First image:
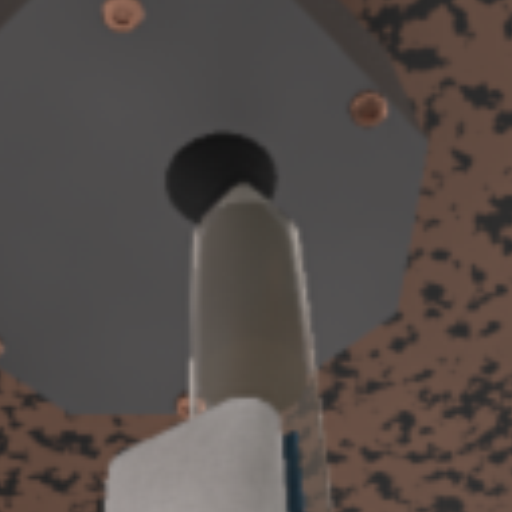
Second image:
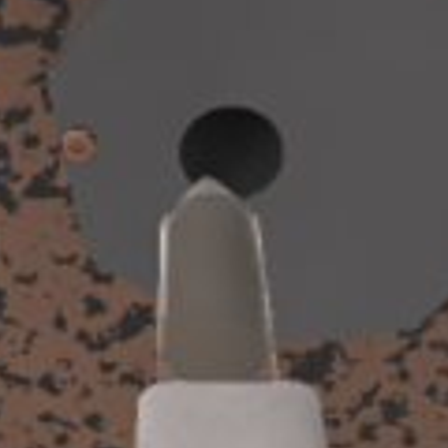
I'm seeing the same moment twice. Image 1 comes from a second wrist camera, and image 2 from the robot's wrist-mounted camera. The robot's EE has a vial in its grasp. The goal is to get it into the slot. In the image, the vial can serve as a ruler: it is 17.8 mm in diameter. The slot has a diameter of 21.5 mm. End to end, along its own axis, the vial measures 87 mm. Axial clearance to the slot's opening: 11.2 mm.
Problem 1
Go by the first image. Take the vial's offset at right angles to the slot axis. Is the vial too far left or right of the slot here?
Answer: right
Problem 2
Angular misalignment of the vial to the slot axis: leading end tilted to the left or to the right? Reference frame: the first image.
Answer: right
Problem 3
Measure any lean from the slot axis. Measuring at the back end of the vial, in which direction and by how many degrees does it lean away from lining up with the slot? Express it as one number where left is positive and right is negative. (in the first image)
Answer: +2.3°
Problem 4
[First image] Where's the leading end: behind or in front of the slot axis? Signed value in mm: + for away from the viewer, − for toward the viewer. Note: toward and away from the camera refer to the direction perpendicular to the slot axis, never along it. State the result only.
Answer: -3.8
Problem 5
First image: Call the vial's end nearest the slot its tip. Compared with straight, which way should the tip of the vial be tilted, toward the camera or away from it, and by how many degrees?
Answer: Toward the camera, 2.0°
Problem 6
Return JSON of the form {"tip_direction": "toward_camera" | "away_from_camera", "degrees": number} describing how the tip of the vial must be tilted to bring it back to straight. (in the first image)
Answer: {"tip_direction": "toward_camera", "degrees": 2.0}
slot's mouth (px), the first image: (221, 181)
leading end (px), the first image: (242, 195)
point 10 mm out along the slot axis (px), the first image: (224, 211)
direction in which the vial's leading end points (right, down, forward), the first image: [0.00, -0.62, 0.78]
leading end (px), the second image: (207, 187)
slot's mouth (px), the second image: (231, 154)
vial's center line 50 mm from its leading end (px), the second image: (216, 364)
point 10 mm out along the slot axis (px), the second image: (233, 177)
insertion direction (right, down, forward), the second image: [0.02, -0.58, 0.81]
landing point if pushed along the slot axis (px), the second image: (206, 160)
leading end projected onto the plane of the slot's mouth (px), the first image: (238, 162)
